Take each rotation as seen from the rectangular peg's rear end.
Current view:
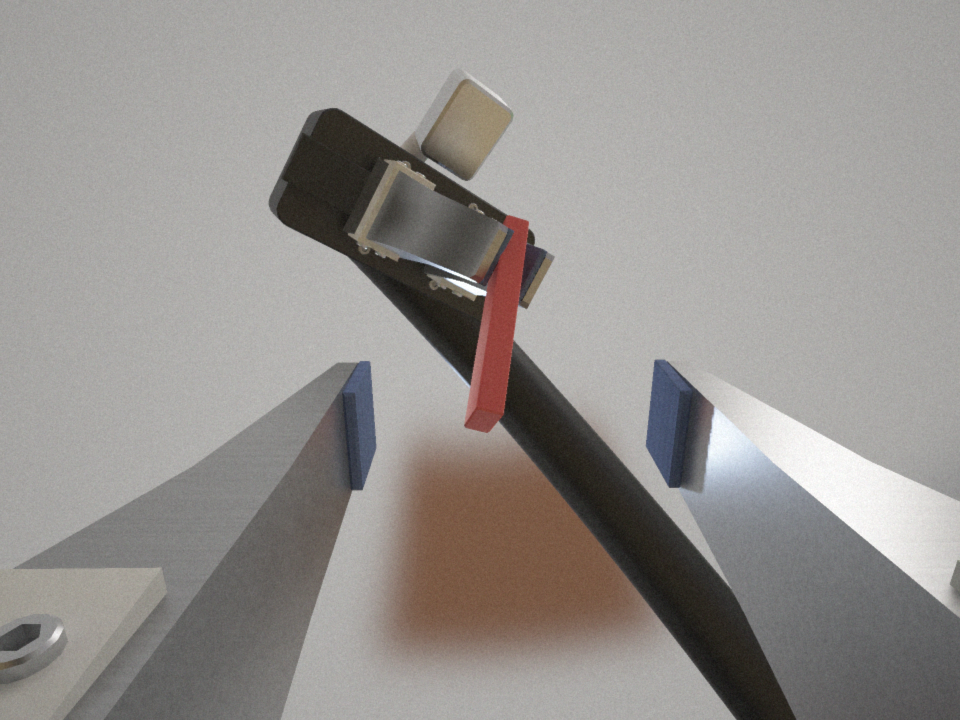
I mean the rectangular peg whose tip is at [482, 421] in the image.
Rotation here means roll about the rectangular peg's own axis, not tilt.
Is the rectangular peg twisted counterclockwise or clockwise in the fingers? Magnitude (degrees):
23° clockwise
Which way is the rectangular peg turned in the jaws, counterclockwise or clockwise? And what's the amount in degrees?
23° clockwise
